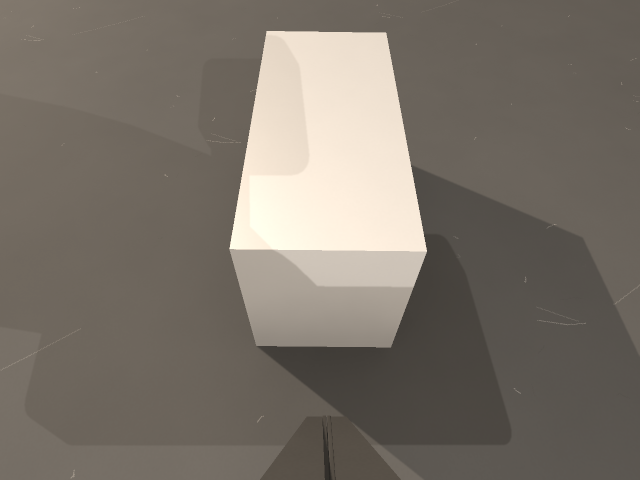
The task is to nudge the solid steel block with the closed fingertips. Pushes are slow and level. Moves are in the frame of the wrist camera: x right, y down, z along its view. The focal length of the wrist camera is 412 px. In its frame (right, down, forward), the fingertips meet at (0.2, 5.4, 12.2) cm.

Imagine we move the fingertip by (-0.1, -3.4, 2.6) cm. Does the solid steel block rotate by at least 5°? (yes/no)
no
